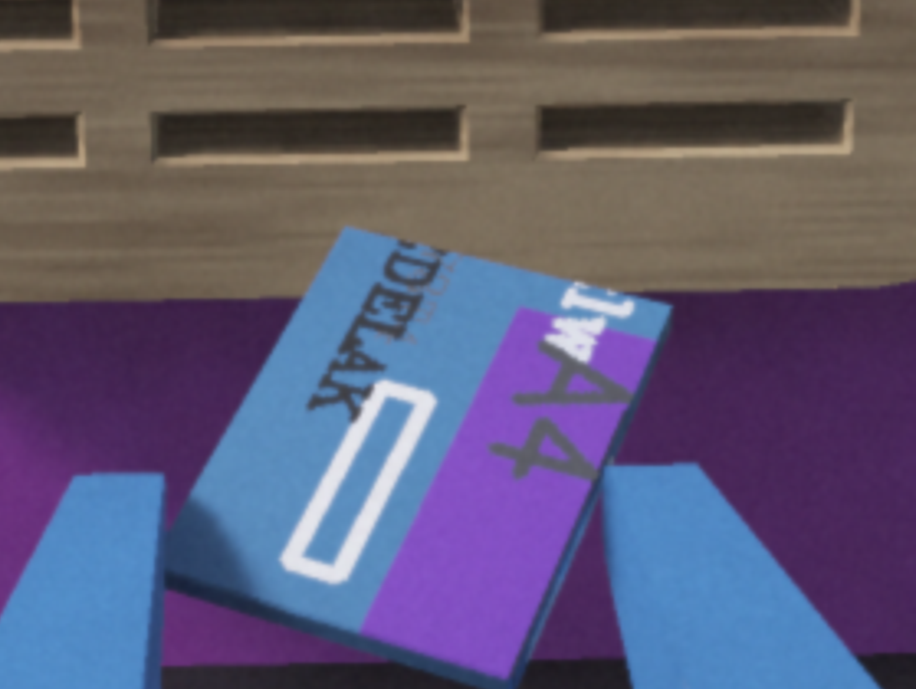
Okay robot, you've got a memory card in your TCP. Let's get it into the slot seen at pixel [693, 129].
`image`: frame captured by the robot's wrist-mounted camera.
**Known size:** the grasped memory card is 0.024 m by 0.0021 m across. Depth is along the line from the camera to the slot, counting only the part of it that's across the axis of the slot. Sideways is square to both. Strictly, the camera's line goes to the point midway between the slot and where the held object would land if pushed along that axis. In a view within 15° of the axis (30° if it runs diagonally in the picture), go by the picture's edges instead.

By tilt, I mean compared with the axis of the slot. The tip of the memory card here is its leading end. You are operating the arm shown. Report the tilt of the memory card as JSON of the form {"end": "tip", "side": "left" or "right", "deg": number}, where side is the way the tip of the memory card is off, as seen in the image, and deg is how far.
{"end": "tip", "side": "right", "deg": 31.8}
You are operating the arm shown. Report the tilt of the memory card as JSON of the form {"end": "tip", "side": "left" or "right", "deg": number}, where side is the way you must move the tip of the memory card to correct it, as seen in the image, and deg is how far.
{"end": "tip", "side": "left", "deg": 31.8}
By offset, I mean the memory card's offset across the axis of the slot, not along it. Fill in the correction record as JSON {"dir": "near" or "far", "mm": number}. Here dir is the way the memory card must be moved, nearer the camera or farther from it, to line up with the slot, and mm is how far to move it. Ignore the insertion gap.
{"dir": "far", "mm": 10}
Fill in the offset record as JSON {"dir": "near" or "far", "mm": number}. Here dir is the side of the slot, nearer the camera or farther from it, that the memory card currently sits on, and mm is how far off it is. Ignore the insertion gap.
{"dir": "near", "mm": 10}
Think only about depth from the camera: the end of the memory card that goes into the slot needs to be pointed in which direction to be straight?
Away from the camera
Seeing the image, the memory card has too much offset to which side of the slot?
The left
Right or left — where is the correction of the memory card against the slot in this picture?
Right
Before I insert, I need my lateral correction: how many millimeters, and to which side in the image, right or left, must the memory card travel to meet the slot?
17 mm, right
